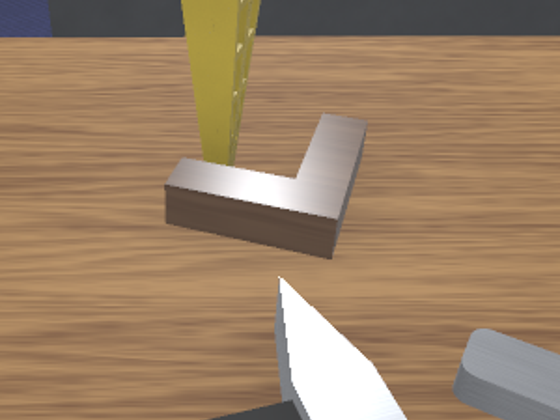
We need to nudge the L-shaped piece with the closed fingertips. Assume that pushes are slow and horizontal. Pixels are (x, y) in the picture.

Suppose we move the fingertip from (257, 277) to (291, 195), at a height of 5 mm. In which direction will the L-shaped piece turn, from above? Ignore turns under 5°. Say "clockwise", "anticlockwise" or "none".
none
